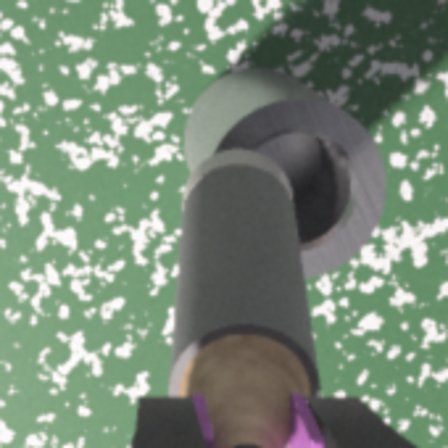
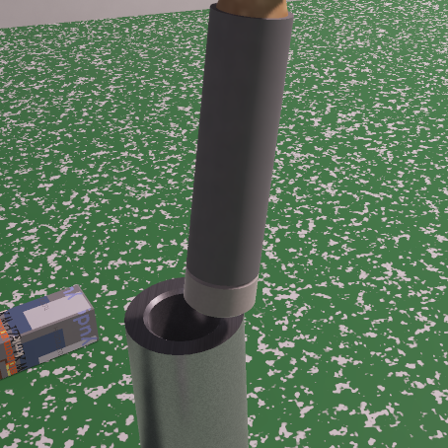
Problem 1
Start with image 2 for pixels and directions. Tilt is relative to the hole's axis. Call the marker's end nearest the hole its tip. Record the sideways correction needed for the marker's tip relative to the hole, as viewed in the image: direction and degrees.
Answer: Right, 8°
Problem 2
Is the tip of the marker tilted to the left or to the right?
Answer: The tip is tilted to the left.
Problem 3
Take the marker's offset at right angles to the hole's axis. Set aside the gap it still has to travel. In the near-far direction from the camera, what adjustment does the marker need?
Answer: Move it farther from the camera.
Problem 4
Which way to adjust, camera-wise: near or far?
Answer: Far.
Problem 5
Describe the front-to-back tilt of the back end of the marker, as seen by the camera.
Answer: Leaning away from the camera
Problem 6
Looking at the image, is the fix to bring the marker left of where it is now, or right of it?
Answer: The fix is to bring it left.
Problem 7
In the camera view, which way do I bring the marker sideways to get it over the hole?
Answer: To the left
